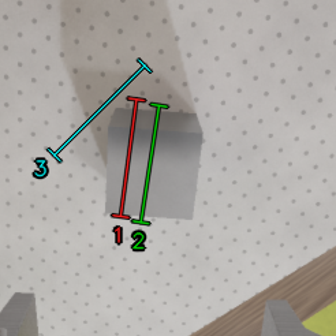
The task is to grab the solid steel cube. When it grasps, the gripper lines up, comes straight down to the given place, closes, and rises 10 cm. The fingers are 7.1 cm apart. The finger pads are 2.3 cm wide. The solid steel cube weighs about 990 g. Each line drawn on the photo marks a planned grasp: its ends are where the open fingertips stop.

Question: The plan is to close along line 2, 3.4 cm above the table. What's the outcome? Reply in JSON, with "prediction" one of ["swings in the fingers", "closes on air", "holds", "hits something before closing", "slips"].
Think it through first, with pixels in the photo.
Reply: Open fingertips: (140, 222) and (159, 105)
Way in: clear.
The fingers overlap it by 1.6 cm from their tips.
Width at the pads: 5.1 cm
Once gripped, the pads press on it head-on.
Weight: about 990 g
Center of mass: (152, 161), 0.2 cm horizontally from the middle of where it's gripped
The pads can hold that.
Answer: {"prediction": "holds"}
